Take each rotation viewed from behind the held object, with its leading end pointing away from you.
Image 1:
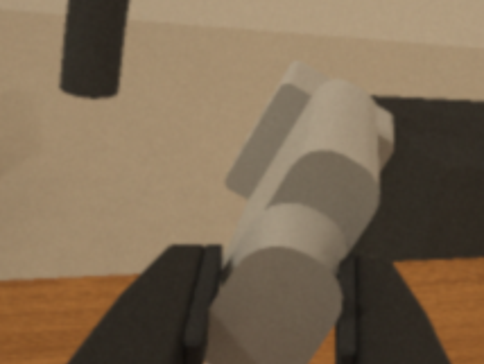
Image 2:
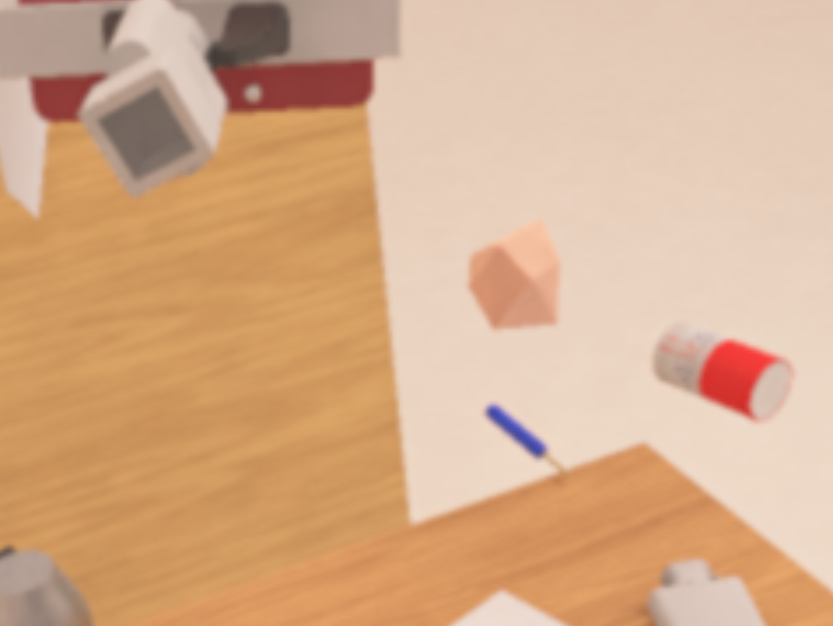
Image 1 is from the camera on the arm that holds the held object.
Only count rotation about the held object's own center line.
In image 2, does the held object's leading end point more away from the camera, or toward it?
Toward

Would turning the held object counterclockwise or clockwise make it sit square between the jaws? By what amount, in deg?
26° counterclockwise

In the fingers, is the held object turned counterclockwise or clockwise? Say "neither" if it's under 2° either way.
Clockwise
